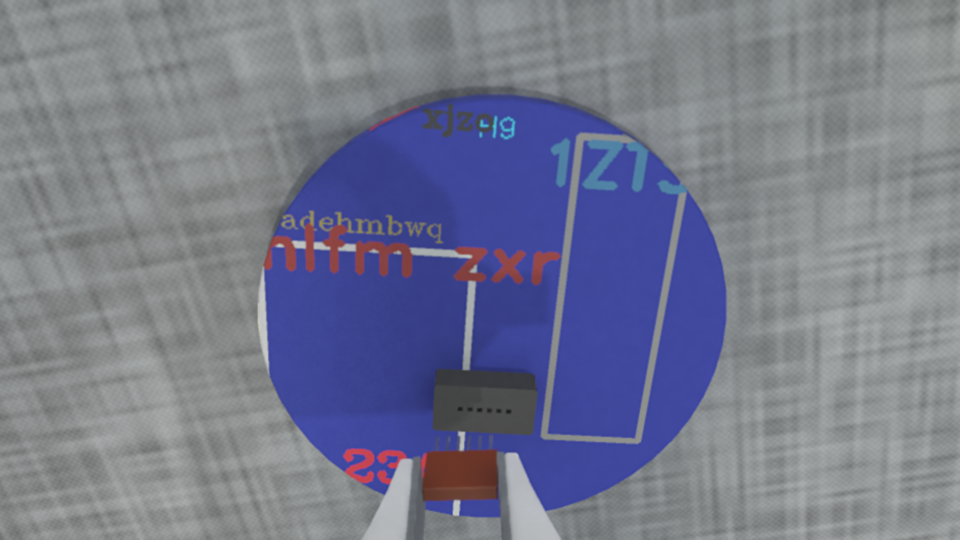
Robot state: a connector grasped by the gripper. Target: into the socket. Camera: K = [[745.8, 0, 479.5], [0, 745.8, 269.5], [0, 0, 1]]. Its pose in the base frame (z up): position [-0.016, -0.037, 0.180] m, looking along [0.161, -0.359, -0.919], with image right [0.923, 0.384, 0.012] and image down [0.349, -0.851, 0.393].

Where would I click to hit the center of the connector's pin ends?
(464, 437)
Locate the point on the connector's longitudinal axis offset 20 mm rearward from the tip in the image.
(460, 492)
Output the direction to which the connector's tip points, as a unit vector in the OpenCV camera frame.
[0.03, -0.39, 0.92]
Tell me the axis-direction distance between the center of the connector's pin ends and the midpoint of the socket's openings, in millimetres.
15.7 mm
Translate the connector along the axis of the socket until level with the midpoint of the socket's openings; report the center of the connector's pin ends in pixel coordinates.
(464, 400)
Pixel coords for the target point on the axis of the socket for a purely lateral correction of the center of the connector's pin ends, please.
(485, 447)
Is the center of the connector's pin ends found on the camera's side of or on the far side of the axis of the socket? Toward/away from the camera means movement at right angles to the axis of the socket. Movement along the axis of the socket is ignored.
camera's side
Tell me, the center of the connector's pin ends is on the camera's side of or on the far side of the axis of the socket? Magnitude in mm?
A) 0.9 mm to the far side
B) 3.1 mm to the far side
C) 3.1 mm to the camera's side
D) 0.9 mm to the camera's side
C
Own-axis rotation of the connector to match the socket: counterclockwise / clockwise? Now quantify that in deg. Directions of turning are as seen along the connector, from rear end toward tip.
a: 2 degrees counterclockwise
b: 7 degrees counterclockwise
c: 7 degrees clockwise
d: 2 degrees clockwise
c
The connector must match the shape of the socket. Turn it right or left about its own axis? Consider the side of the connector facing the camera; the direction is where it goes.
right
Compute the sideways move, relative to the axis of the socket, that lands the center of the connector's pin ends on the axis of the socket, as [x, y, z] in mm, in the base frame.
[5.9, -0.9, 0.0]
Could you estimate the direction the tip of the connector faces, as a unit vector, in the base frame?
[0.03, 0.01, -1.00]
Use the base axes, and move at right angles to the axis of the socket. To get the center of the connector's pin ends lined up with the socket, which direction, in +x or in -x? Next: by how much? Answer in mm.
+x, 5.9 mm
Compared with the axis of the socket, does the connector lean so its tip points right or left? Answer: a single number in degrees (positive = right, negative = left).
+2
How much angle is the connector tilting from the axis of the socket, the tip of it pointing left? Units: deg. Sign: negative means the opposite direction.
-2
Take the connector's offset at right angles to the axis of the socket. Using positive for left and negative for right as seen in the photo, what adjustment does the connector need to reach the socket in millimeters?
-5.1 mm
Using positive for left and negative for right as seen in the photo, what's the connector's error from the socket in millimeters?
+5.1 mm
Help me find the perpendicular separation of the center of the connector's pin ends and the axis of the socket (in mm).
6.0 mm
